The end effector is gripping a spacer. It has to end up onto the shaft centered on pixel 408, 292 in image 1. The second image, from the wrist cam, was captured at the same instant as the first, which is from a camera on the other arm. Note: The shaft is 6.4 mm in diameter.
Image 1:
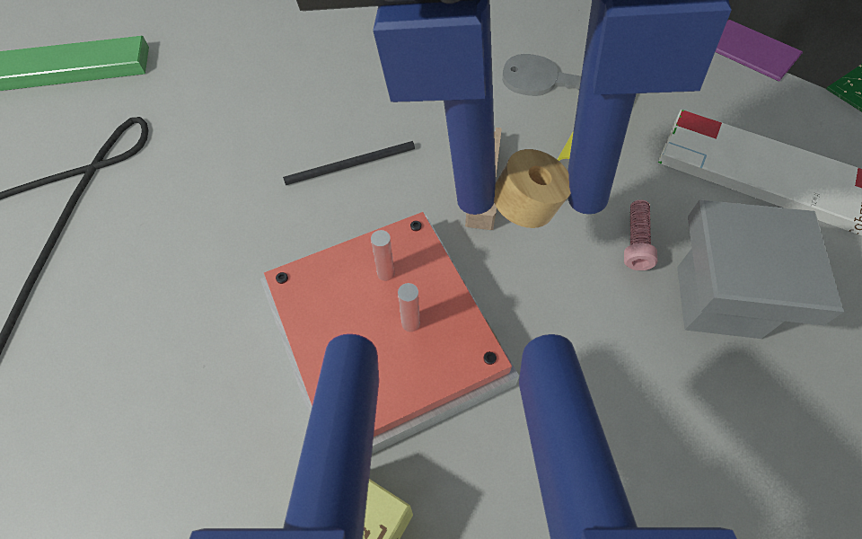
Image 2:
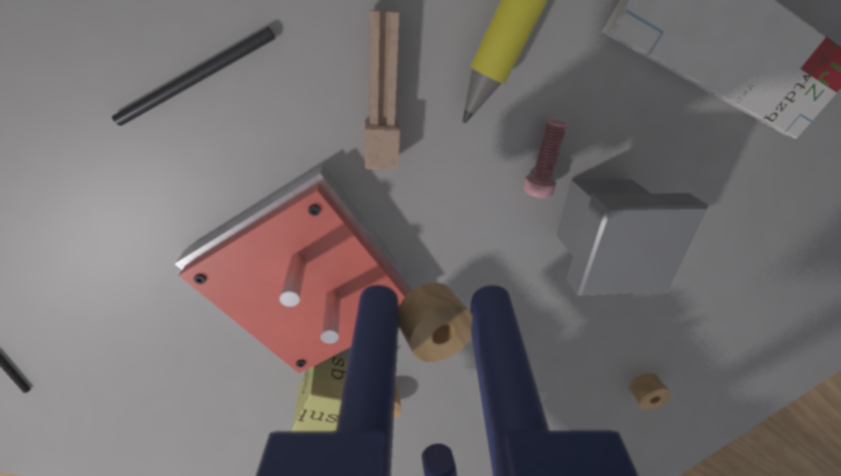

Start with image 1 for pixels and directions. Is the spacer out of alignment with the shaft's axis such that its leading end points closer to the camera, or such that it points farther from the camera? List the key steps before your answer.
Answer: Leading end at (523,201)
10 mm back along its center line: (536,180)
If it were straight, that would be at (528,180)
The difference has a component of 1.5 px farther from the camera
At about 2.66 px/mm, that's 1.5 / 2.66 = 0.6 mm
Its tail end leans asin(0.6 / 10) = 3° that way, so its leading end points closer to the camera
Answer: closer
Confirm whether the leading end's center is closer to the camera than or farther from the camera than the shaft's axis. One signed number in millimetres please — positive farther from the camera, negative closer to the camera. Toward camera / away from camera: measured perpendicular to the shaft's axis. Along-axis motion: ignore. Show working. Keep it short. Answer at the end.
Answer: Image 1: leading end at (523,201), shaft at (408,292)
Image 2: leading end at (426,309), shaft at (329,337)
Let g be the gap along the axis, d the offset away from image 1's camera, and s the offset to the right in image 1
s ≈ 32.9 mm
In image 1 it looks 24.4 mm out along the axis: 0.47 g + 0.86 d - 0.18 s = 24.4
In image 2 it looks -9.3 mm out along the axis: 0.71 g - 0.69 d - 0.1 s = -9.3
Solving: g = 16.9 mm, d = 26.0 mm
Answer: 26.0
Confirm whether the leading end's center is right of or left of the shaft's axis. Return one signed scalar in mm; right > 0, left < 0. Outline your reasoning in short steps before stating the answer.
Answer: Leading end at (523,201), shaft at (408,292)
Gap along the axis ≈ 17.0 mm
Pushed straight on, it lands at (515,233)
Its miss has a component of 101.9 px right
Scale that way ≈ 3.1 px/mm
Offset = 101.9 / 3.1 = 32.9 mm
Answer: 32.9
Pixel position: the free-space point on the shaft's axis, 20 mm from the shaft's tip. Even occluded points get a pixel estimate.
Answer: (405,258)
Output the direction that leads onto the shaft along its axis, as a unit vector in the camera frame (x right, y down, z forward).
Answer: [0.01, 0.50, 0.86]
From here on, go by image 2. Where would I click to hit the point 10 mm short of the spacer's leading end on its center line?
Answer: (440,329)
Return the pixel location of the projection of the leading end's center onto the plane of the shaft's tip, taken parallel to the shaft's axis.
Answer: (419,276)
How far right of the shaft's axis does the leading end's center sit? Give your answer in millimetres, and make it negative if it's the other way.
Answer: 32.9
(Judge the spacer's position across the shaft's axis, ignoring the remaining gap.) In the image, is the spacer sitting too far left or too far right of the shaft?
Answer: Right
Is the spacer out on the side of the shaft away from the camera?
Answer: No
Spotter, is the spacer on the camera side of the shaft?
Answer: Yes
